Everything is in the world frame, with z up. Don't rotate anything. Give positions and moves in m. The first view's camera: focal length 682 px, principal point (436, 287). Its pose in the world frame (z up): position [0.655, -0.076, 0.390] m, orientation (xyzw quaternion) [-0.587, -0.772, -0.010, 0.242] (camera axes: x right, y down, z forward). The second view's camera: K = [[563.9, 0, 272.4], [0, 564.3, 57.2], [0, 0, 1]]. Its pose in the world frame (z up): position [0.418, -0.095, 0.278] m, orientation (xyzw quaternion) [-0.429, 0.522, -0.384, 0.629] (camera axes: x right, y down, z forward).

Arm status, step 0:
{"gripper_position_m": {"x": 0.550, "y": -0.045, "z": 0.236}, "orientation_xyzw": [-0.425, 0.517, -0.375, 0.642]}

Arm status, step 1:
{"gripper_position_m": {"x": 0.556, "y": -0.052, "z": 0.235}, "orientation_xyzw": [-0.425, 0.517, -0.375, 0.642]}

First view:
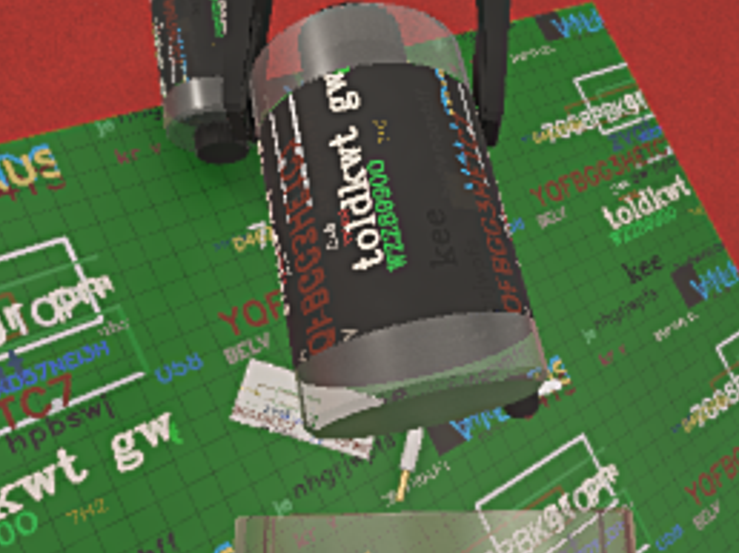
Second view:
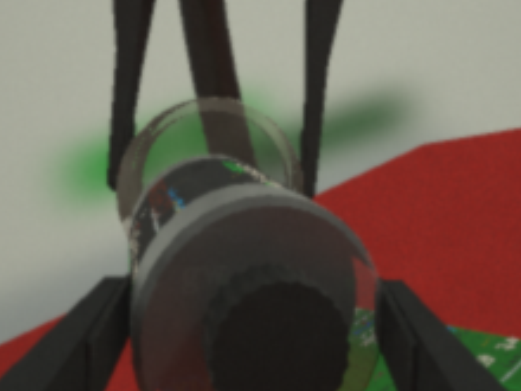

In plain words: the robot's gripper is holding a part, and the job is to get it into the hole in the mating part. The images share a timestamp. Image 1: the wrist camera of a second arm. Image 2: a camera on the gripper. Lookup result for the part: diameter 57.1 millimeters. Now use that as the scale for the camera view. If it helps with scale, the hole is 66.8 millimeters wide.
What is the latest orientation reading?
[-0.425, 0.517, -0.375, 0.642]
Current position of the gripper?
{"x": 0.556, "y": -0.052, "z": 0.235}
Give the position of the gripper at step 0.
{"x": 0.550, "y": -0.045, "z": 0.236}
